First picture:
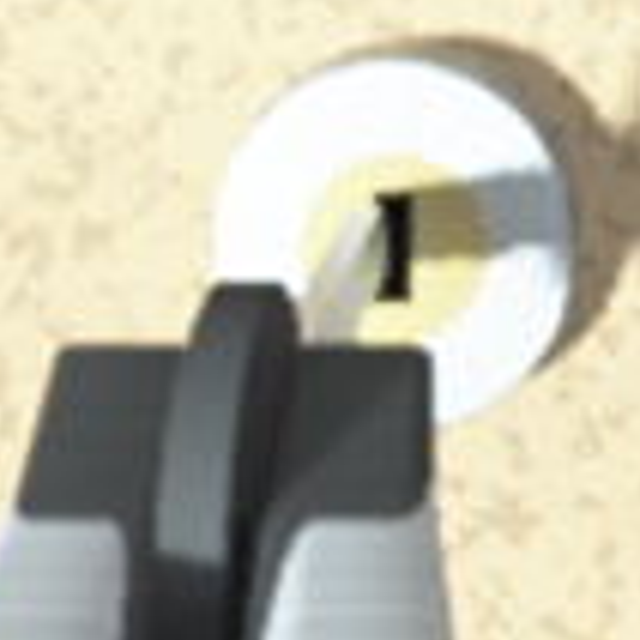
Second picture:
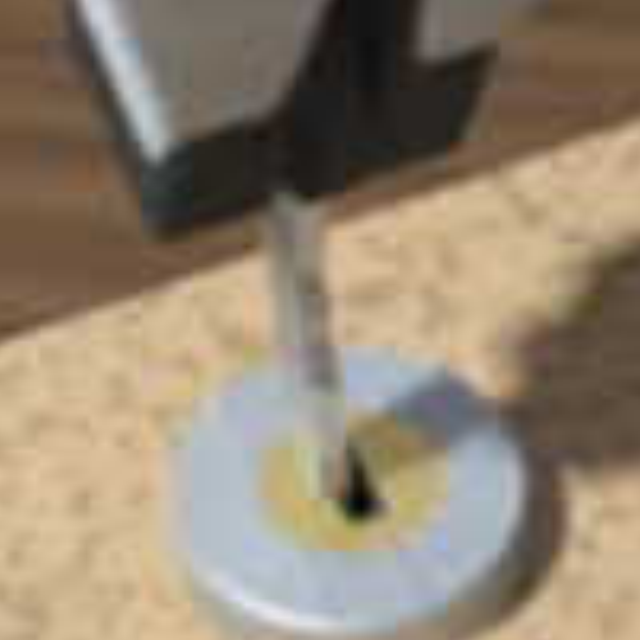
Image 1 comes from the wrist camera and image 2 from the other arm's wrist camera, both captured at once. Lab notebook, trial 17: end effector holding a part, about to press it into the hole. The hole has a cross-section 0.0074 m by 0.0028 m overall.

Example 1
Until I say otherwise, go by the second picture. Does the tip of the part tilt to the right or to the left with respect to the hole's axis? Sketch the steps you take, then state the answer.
Tip at [328, 485]
30 mm back along its center line: [286, 165]
If it were straight, that would be at [308, 155]
The difference has a component of 22.5 px to the left
At about 17.33 px/mm, that's 22.5 / 17.33 = 1.3 mm
Its back end leans asin(1.3 / 30) = 2° that way, so its tip points to the right
Answer: Right
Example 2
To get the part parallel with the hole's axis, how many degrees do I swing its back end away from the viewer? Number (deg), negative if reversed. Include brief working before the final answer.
Tip at [328, 485]
30 mm back along its center line: [286, 165]
If it were straight, that would be at [308, 155]
The difference has a component of 7.7 px toward the viewer
At about 12.69 px/mm, that's 7.7 / 12.69 = 0.6 mm
Its back end leans asin(0.6 / 30) = 1° that way, so its tip points away from the viewer
Answer: 1
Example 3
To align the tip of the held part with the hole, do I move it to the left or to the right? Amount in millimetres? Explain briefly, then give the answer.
Tip at [328, 485], hole at [347, 481]
Gap along the axis ≈ 0.2 mm
Pushed straight in, it lands at [328, 487]
Its miss has a component of 19.5 px to the left
Scale that way ≈ 14.98 px/mm
Offset = 19.5 / 14.98 = 1.3 mm
Answer: Right, 1.3 mm
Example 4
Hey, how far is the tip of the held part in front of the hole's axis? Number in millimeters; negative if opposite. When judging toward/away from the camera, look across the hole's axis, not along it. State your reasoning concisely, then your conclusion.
The second picture: tip at [328, 485], hole at [347, 481]
The first picture: tip at [371, 247], hole at [392, 247]
Let g be the gap along the axis, d the offset away from the second picture's camera, and s the offset to the right in the second picture
s ≈ -1.3 mm
In the second picture it looks -0.3 mm out along the axis: 0.63 g + 0.78 d = -0.3
In the first picture it looks 0.5 mm out along the axis: 0.3 g - 0.95 d + 0.06 s = 0.5
Solving: g = 0.2 mm, d = -0.5 mm
Answer: 0.5
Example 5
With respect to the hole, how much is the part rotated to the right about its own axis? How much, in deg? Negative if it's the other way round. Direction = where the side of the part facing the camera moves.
1
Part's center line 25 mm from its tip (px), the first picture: [300, 383]
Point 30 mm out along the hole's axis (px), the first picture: [336, 416]
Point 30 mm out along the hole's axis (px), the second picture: [330, 151]
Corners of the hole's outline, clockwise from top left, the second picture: [306, 448], [344, 435], [389, 513], [351, 527]
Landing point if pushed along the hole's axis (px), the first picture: [371, 246]
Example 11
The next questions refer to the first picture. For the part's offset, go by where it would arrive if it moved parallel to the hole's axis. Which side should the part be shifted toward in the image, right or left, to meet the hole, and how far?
Right, 1.3 mm
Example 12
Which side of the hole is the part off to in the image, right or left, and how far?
Left, 1.3 mm
